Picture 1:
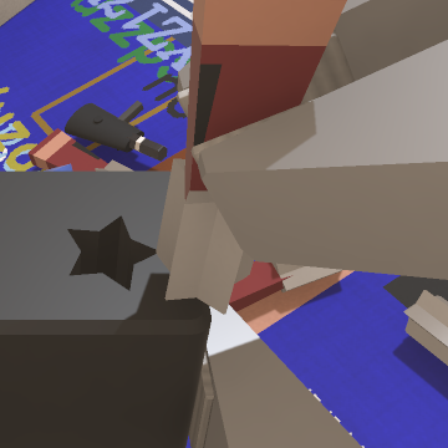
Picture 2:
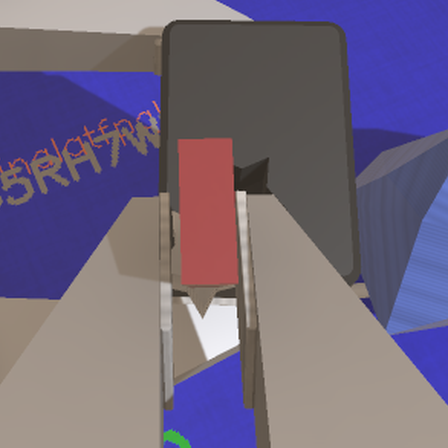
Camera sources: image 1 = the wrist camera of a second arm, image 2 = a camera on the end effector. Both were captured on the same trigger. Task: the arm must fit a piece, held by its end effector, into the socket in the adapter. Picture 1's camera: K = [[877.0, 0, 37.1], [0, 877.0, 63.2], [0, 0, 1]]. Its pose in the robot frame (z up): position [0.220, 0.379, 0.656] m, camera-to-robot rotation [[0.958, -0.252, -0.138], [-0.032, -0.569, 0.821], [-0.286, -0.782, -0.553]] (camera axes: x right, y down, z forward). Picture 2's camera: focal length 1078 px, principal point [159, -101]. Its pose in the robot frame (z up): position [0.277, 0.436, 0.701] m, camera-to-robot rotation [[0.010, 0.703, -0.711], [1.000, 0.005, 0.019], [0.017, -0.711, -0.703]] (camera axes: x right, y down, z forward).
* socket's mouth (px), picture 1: [109, 251]
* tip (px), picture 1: [199, 277]
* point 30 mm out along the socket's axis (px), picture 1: [127, 34]
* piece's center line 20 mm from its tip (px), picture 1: [232, 138]
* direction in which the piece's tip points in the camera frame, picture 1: [-0.04, 0.80, 0.60]
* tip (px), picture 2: [201, 270]
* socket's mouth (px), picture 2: [242, 194]
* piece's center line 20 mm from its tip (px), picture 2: [203, 244]
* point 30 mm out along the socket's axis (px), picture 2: [256, 122]
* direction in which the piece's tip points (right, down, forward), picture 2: [0.02, 0.44, 0.90]
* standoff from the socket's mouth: 1.7 mm
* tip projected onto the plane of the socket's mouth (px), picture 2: [200, 273]
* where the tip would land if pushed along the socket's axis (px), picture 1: [198, 287]
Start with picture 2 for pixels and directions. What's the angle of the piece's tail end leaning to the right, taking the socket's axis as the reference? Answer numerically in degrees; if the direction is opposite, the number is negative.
0.0
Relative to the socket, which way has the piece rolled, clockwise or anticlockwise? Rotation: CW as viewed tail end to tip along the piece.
anticlockwise
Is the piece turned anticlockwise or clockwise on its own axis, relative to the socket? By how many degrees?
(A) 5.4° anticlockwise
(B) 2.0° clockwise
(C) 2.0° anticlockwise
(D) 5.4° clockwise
C
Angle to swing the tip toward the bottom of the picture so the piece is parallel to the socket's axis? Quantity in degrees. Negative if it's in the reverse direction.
2.2
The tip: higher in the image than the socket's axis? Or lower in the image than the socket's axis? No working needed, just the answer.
lower
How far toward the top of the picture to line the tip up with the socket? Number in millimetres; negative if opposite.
9.2
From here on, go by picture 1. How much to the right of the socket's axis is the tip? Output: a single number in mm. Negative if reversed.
10.1
